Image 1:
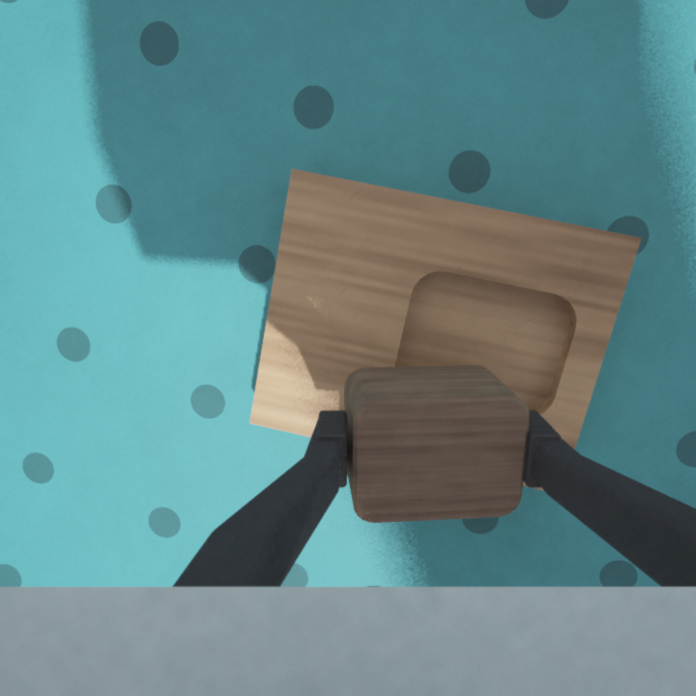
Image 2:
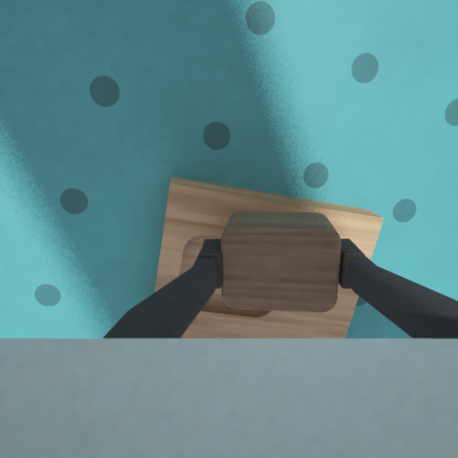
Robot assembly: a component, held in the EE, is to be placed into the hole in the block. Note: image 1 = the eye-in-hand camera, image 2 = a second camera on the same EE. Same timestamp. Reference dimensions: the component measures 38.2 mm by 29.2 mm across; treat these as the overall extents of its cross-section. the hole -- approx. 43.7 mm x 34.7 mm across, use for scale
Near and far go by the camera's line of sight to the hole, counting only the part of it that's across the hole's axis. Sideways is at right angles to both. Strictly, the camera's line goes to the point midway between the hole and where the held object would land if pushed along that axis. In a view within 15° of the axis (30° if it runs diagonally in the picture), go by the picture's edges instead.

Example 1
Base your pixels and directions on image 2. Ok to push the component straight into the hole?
No. Swing the component's tail end 9° to the right and 7° away from the viewer, pivoting on its leading end. Turn it 11° clockwise, as seen from its tail end. Shift the component 22.0 mm to the left and 10.3 mm away from the viewer. Then guide it straight in.
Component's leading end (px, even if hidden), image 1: [417, 419]
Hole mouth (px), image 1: [483, 346]
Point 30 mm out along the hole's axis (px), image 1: [502, 375]
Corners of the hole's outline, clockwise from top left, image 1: [417, 265], [584, 300], [547, 424], [389, 389]
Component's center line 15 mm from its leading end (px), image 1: [431, 444]
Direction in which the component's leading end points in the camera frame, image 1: [-0.09, -0.26, 0.96]
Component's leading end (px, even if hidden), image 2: [277, 248]
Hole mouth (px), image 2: [230, 278]
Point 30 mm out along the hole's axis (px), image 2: [239, 315]
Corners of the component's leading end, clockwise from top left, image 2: [230, 212], [327, 214], [323, 282], [230, 279]
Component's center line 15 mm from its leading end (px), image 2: [278, 261]
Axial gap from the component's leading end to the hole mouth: 11.2 mm
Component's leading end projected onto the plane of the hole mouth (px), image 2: [271, 238]
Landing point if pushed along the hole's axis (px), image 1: [417, 405]
